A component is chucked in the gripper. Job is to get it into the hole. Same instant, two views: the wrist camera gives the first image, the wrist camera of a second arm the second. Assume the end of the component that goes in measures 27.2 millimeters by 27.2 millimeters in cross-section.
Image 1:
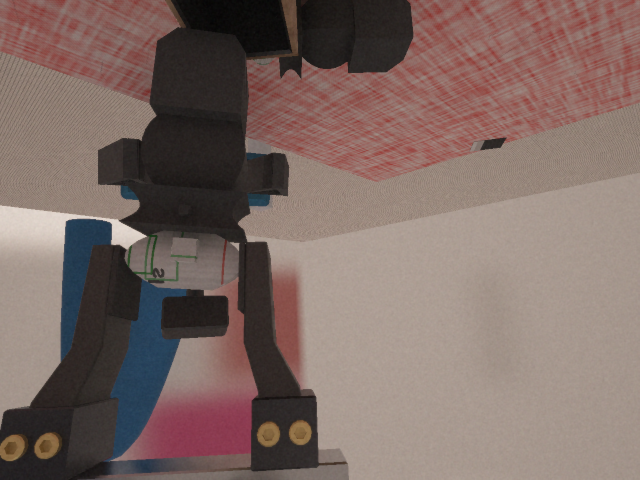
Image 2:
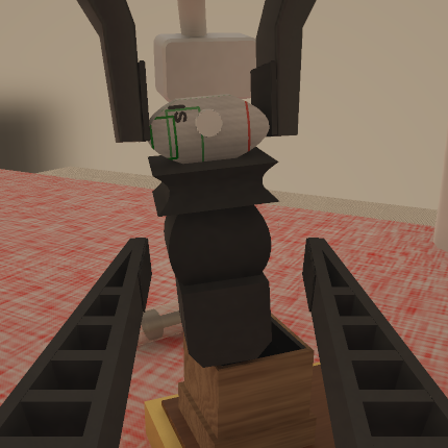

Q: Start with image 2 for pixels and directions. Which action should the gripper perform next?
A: Tilt the component's rear end 5° right and 3° farther from the camera, pivoting on its tip. Twist it 12° counterclockwise, as seen from its rear end. Shift the component 7.3 mm right and 12.5 mm farther from the camera. Then push it straight in.

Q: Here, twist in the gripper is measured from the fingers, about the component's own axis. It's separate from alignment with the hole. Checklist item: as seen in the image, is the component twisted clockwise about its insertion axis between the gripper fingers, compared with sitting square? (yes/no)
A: Yes

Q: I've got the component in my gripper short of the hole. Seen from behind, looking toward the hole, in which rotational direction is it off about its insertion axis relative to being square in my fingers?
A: Clockwise

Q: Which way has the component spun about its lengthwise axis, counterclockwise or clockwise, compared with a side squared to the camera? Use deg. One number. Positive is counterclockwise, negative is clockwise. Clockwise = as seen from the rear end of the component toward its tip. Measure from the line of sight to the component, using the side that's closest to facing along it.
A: 8

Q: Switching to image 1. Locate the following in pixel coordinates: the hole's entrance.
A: (236, 25)

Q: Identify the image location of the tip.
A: (210, 48)

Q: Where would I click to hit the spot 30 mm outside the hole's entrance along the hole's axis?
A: (237, 109)

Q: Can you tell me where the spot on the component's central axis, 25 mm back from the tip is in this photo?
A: (203, 114)

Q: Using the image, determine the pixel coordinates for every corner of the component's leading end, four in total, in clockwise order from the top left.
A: (177, 27), (234, 35), (238, 67), (188, 60)

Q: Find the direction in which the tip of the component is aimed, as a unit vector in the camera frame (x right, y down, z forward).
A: [0.05, -0.99, 0.15]

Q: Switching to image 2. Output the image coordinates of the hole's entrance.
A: (245, 335)

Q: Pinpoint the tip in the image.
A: (225, 349)

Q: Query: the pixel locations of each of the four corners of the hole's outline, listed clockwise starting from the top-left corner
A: (192, 325), (264, 312), (303, 347), (223, 364)

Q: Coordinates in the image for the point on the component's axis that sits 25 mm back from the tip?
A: (219, 284)

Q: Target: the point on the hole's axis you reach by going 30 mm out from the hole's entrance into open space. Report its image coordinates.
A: (247, 260)

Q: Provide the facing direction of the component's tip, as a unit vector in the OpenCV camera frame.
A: [0.07, 0.92, 0.38]

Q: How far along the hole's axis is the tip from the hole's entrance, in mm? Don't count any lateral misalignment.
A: 1.2 mm

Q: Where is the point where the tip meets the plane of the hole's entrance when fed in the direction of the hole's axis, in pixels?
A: (225, 352)

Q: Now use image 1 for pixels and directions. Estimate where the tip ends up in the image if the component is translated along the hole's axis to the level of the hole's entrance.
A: (210, 45)
